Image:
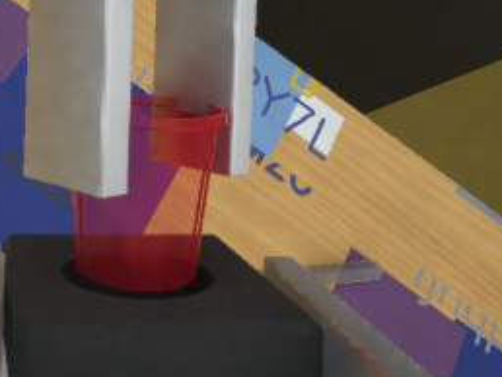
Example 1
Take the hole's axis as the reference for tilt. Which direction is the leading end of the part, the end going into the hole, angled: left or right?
left
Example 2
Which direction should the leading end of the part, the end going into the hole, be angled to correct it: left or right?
right
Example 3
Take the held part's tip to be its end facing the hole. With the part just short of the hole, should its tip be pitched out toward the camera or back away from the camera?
Out toward the camera
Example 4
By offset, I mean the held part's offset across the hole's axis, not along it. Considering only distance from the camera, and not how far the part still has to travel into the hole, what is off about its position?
It is too close to the camera
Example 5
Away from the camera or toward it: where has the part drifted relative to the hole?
Toward it
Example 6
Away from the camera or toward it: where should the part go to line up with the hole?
Away from it
